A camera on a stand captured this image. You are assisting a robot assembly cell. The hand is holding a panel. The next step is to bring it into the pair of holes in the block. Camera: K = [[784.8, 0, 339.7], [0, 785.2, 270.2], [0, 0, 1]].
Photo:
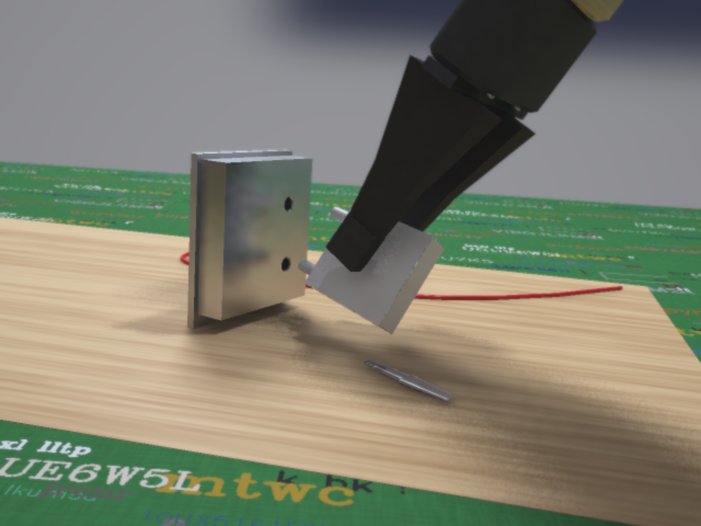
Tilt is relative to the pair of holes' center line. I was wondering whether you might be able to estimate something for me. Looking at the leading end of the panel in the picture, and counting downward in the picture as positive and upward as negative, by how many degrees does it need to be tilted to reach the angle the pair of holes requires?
+12°

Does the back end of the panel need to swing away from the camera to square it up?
Yes

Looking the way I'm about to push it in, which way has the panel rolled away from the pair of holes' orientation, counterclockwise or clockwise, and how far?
Clockwise, 30°.

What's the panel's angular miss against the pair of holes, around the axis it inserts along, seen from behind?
30 degrees clockwise

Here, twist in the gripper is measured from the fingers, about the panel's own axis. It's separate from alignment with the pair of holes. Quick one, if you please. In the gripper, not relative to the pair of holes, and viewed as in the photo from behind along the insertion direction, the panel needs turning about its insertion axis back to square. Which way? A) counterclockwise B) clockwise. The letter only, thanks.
A

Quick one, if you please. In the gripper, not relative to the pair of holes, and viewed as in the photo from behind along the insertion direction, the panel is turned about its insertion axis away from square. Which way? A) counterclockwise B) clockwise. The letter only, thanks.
B

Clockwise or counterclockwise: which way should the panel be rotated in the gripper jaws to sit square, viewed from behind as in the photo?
Counterclockwise

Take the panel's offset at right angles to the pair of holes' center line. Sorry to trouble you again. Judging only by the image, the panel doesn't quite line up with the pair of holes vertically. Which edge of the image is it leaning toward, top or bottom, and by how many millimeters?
Top, 1.0 mm

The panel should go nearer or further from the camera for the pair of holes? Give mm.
Nearer, 5.1 mm.

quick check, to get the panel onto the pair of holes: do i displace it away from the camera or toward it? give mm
toward the camera, 5.1 mm
